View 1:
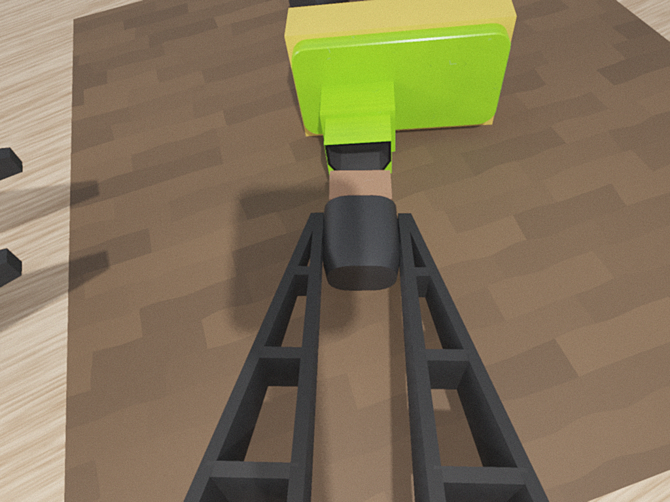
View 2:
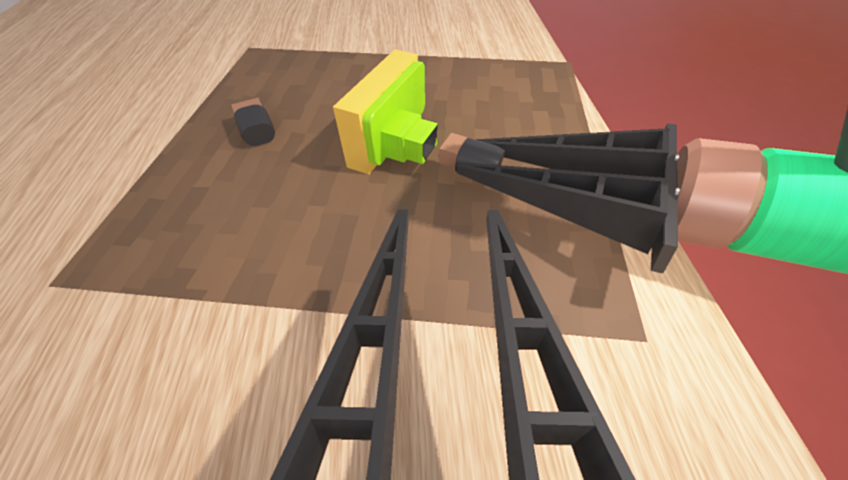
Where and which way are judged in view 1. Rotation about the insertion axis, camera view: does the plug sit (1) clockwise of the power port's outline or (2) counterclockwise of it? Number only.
1
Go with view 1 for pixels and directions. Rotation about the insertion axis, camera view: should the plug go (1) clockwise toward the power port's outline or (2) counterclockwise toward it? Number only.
2
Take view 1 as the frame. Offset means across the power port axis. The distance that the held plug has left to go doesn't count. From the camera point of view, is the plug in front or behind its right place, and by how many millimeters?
Behind, 1.1 mm
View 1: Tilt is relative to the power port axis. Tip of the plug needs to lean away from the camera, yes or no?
Yes
